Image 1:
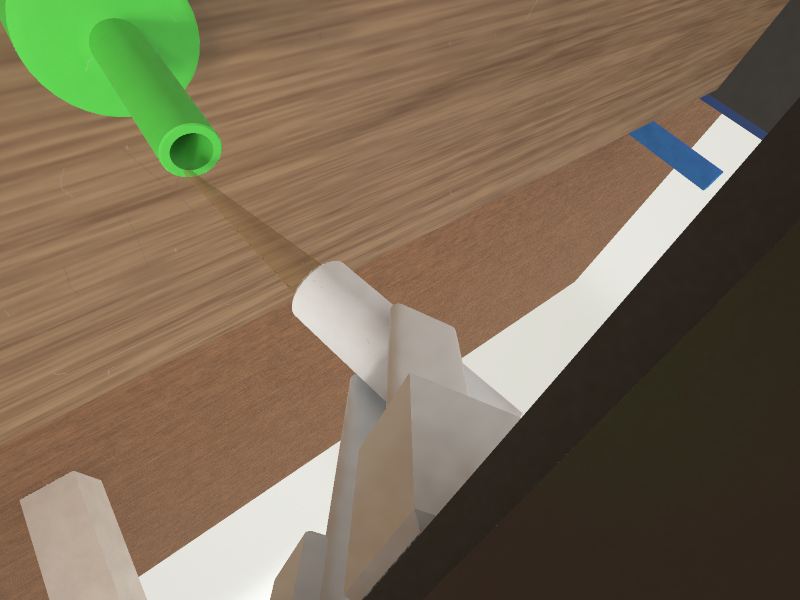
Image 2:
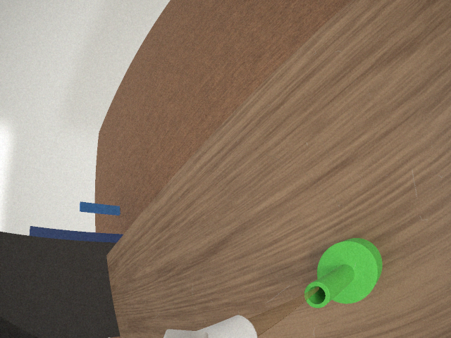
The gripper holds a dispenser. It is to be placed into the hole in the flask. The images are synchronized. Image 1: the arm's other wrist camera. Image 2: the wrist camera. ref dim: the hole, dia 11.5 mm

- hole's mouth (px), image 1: (192, 152)
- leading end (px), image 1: (186, 171)
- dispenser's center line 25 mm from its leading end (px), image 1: (241, 220)
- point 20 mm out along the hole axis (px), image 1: (224, 199)
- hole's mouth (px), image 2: (316, 295)
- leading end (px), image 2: (317, 288)
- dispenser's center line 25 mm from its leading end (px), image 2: (290, 306)
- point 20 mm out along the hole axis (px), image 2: (300, 306)
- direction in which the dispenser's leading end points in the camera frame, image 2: [0.81, 0.00, 0.59]
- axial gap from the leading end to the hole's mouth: 1.5 mm
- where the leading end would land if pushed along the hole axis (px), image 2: (318, 287)
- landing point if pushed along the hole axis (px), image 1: (184, 167)
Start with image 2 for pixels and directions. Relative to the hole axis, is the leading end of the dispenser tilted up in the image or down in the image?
up
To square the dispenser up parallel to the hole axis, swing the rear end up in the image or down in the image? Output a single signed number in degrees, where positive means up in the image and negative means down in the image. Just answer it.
8
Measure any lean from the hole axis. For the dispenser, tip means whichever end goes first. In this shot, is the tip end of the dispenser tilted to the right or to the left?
It's tilted to the right.
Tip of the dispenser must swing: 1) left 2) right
1
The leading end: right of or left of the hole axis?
right
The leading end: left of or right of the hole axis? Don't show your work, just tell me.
right
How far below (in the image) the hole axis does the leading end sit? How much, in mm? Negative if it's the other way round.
-5.0
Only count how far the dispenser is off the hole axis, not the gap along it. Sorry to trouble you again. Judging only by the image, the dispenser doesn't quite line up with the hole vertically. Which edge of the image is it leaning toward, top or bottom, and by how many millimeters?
Top, 5.0 mm
